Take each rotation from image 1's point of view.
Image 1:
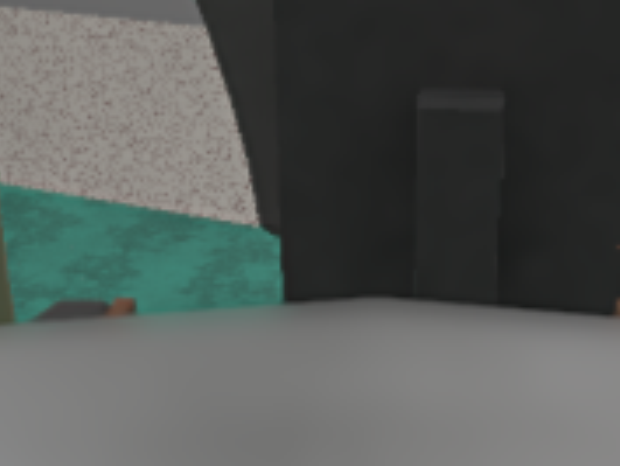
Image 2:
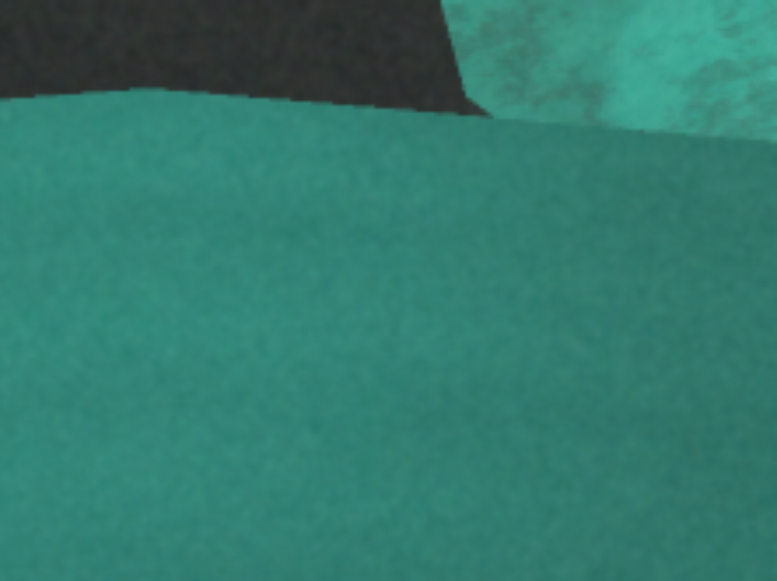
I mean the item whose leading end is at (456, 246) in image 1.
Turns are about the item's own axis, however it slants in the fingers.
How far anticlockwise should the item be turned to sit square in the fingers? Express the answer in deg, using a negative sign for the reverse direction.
0
